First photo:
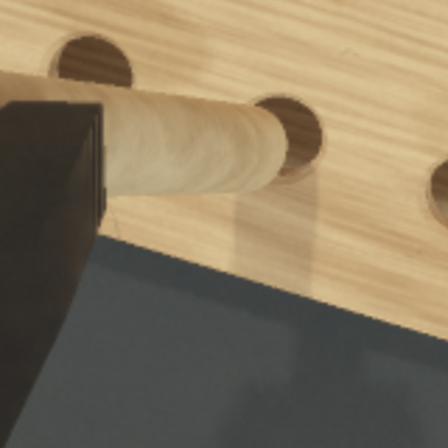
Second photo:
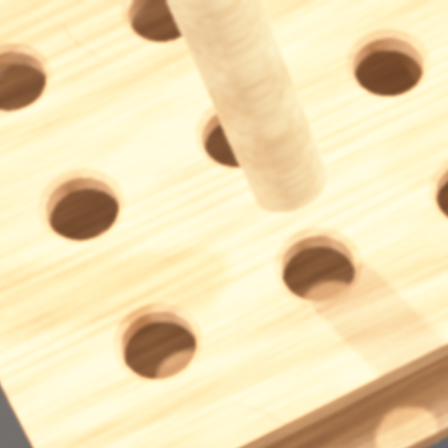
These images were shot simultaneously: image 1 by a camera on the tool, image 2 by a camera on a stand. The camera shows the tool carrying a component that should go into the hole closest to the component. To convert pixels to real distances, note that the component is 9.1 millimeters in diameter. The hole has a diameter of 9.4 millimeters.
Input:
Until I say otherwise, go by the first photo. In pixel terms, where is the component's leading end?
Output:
(242, 148)
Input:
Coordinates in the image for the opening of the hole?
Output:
(278, 138)
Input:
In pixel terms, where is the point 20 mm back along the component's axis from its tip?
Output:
(180, 145)
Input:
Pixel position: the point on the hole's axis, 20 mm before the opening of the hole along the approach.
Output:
(219, 205)
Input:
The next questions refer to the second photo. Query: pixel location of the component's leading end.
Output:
(291, 185)
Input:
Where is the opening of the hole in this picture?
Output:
(317, 265)
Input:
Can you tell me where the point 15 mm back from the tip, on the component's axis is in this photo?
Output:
(249, 84)
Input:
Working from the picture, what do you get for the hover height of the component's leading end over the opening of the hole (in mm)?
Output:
13.5
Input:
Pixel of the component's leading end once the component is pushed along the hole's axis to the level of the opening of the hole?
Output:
(298, 245)
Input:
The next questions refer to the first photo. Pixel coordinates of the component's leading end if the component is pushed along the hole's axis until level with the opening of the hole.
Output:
(280, 106)
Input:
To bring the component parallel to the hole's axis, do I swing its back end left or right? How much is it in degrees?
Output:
1° left
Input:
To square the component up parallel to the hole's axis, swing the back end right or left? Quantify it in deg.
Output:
1° left
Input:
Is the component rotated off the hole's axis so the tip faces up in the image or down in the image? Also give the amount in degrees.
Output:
21° down
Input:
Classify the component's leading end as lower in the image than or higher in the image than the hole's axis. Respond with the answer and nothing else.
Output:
higher
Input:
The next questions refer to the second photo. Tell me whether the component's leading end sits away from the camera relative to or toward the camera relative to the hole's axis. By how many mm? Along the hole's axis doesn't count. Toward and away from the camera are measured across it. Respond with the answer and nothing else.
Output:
3.1 mm away
